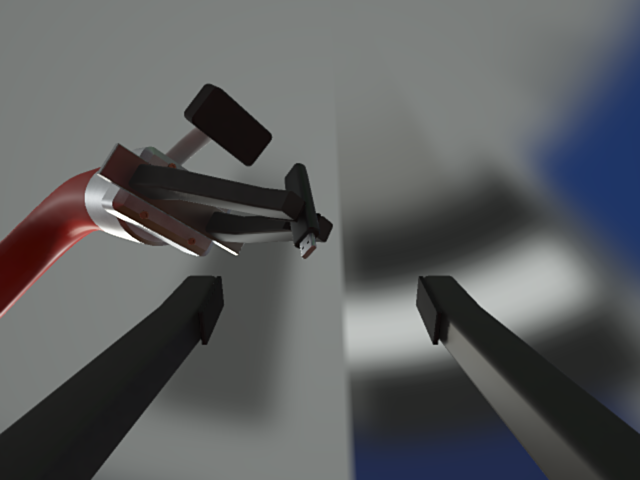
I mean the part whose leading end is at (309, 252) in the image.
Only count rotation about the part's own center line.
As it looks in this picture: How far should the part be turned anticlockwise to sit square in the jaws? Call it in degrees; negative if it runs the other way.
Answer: -16
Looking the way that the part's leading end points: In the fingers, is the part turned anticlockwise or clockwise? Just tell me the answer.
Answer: Clockwise
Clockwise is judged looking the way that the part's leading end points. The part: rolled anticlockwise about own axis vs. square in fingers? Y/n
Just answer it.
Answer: No
